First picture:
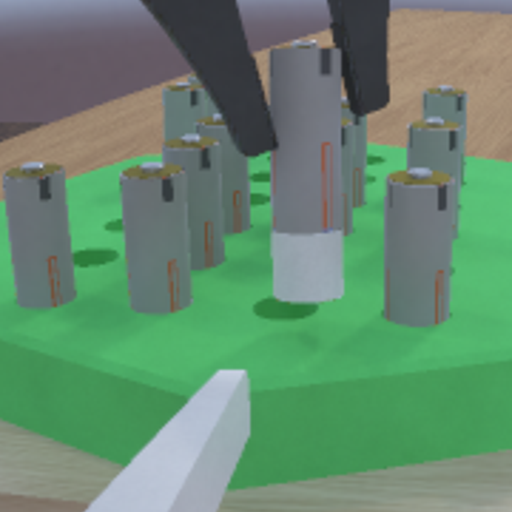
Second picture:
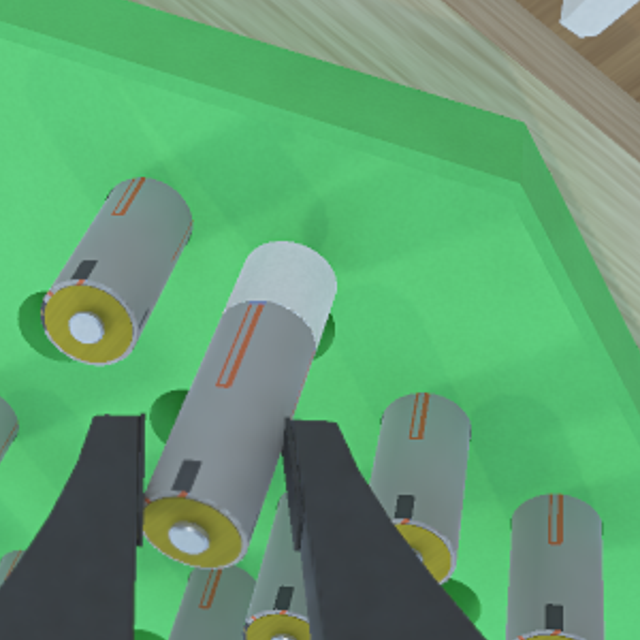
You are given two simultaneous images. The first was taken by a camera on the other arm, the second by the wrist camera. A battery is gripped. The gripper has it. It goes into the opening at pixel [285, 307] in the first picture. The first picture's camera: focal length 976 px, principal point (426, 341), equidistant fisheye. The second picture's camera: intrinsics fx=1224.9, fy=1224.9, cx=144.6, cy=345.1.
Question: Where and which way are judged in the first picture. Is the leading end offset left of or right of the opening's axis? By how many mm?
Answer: Right, 4.9 mm
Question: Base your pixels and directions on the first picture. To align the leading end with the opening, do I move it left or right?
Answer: Left
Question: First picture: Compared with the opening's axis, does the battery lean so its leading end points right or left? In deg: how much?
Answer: 0 deg
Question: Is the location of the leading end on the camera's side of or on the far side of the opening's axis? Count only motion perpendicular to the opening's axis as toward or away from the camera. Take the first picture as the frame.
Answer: Camera's side
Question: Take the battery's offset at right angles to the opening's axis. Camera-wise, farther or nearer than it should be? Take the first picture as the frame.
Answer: Nearer
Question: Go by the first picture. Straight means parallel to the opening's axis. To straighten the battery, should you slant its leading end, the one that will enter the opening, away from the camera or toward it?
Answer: away
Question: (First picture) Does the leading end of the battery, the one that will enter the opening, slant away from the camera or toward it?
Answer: toward
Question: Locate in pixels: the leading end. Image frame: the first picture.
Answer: (308, 296)
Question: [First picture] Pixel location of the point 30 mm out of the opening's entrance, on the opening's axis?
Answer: (282, 173)
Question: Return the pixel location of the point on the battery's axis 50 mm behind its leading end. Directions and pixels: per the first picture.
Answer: (304, 48)
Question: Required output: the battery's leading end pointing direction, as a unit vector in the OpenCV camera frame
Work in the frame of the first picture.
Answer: [0.00, 0.97, 0.26]
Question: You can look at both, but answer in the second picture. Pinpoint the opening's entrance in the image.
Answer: (289, 326)
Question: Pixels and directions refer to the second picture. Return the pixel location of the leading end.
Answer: (290, 277)
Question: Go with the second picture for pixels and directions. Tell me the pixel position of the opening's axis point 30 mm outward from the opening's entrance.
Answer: (251, 442)
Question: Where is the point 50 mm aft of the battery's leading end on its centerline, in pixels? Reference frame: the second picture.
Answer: (190, 533)
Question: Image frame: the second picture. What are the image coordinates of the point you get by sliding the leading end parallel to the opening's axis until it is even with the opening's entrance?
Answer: (299, 252)
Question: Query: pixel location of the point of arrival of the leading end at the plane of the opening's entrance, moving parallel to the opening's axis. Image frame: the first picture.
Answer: (309, 330)
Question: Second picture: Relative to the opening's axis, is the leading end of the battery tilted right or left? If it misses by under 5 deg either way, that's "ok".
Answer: ok
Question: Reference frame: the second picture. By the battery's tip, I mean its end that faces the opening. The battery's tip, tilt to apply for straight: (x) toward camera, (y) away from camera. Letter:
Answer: y
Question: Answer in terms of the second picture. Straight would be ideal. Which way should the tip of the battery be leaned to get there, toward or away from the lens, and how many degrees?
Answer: Away from the lens, 8°
